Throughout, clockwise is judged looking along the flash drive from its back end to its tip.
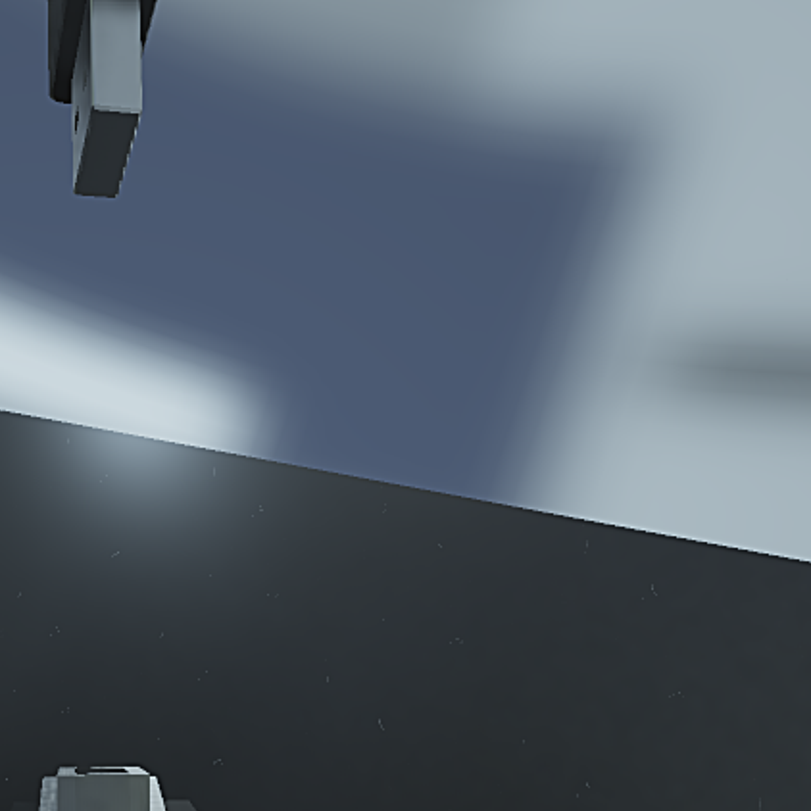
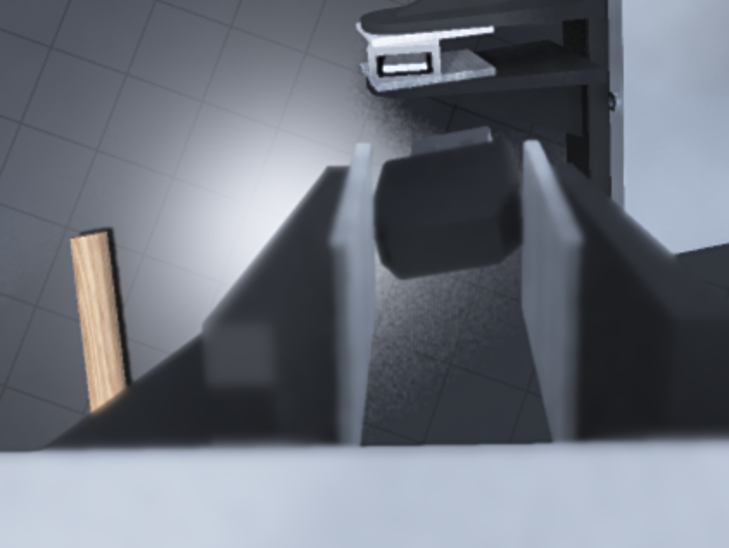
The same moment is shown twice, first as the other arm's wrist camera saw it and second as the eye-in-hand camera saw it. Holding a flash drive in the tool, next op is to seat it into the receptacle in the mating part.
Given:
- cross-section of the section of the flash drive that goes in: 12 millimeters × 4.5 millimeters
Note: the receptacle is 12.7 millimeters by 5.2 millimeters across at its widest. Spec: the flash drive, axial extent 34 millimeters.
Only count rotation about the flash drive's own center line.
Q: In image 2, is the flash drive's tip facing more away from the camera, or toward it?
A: away

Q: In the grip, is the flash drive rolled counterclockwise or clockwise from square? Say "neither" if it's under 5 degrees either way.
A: counterclockwise

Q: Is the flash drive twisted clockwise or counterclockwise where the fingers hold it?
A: counterclockwise
